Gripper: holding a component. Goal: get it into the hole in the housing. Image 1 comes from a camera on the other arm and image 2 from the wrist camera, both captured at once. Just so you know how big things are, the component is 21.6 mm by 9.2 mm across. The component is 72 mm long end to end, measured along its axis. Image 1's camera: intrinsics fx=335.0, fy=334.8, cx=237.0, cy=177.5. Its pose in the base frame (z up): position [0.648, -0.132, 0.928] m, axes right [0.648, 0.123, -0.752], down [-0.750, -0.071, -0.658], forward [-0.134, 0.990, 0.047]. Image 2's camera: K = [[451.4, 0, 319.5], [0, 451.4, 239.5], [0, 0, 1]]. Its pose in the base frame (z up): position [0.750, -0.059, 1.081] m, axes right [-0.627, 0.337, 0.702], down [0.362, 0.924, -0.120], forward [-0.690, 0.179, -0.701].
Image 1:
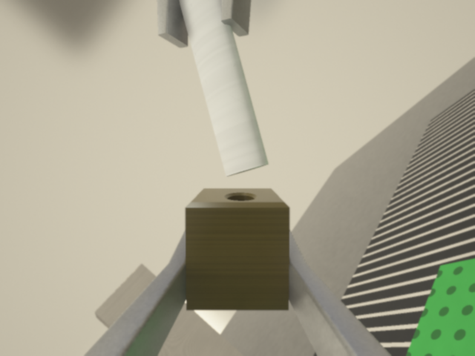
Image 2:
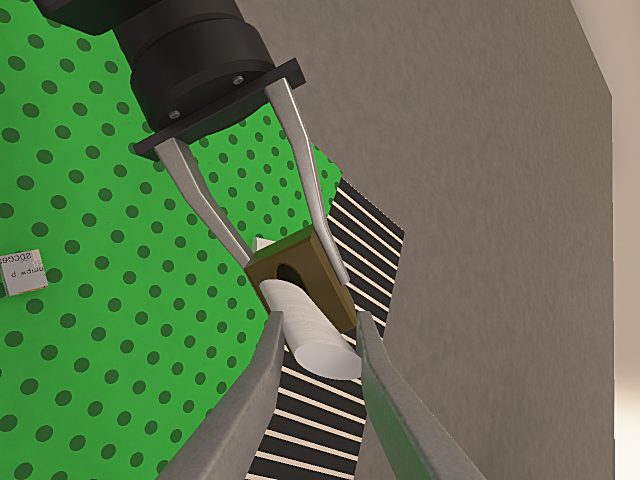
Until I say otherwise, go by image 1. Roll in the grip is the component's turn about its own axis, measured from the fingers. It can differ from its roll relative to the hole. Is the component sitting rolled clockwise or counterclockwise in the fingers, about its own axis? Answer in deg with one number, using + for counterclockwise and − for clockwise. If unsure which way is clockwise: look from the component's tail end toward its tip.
-21
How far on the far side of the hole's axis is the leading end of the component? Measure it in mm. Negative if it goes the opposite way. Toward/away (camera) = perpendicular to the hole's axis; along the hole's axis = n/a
-2.1
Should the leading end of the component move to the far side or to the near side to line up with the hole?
Far side
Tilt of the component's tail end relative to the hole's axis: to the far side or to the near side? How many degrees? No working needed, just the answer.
5° to the far side
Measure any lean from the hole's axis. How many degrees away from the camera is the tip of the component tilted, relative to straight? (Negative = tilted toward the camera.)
-5°
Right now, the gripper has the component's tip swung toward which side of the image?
Right
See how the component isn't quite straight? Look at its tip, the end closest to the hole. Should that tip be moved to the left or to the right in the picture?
Left
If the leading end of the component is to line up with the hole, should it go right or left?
Left
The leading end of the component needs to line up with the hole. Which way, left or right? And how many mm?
2.0 mm left
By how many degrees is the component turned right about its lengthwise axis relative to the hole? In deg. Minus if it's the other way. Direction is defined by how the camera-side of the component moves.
42
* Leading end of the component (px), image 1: (246, 170)
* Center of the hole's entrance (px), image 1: (240, 196)
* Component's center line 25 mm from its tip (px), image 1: (228, 105)
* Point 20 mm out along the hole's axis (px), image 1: (240, 142)
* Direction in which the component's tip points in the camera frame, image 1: [0.26, 0.97, -0.02]
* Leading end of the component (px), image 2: (283, 291)
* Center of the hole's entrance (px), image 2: (291, 287)
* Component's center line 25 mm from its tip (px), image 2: (295, 309)
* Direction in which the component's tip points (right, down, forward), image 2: [-0.26, -0.15, 0.96]
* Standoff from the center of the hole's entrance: 9.7 mm
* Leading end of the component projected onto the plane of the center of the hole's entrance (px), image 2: (285, 285)
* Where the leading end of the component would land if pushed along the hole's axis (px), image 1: (246, 197)
